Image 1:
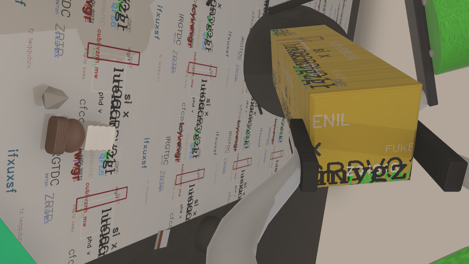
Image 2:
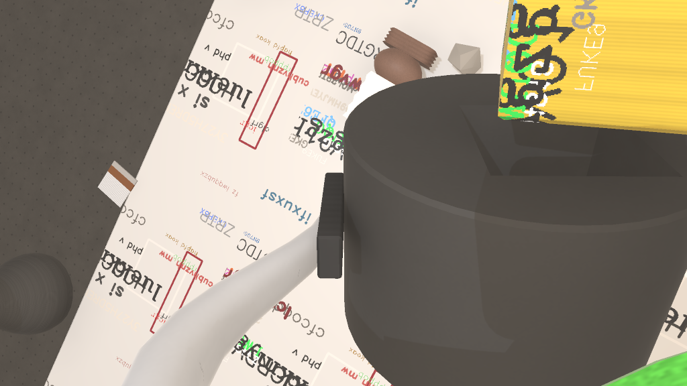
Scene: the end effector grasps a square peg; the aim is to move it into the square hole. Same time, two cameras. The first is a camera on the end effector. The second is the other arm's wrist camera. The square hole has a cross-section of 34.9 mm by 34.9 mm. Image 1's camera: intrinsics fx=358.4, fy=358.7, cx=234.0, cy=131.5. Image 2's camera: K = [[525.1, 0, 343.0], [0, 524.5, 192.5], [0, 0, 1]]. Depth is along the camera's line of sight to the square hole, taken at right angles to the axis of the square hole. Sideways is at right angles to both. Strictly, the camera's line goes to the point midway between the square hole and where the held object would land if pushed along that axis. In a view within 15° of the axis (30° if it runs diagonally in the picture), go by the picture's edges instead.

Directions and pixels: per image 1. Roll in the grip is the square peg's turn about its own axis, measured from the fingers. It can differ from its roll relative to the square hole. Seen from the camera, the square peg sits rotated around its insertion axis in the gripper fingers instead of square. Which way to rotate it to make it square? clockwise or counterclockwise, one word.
clockwise

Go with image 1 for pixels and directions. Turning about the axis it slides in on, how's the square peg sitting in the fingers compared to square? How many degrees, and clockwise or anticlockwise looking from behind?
4 degrees anticlockwise

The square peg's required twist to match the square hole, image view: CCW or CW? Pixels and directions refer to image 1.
CCW

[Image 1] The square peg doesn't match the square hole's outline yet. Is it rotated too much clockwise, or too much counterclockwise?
It's rotated too much clockwise.

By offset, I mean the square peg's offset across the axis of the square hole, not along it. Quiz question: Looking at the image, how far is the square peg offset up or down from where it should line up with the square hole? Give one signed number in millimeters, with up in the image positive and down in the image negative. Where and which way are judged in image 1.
+4 mm

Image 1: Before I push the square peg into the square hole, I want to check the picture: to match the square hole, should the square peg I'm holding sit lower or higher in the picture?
lower

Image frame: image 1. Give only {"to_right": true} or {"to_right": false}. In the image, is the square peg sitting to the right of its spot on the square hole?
{"to_right": false}

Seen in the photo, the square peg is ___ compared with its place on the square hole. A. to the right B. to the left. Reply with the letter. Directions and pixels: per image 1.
B

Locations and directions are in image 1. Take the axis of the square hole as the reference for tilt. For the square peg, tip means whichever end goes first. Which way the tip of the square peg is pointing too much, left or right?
It points too much to the left.

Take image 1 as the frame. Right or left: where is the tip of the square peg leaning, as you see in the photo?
left

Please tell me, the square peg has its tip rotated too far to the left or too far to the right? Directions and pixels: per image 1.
Too far to the left.
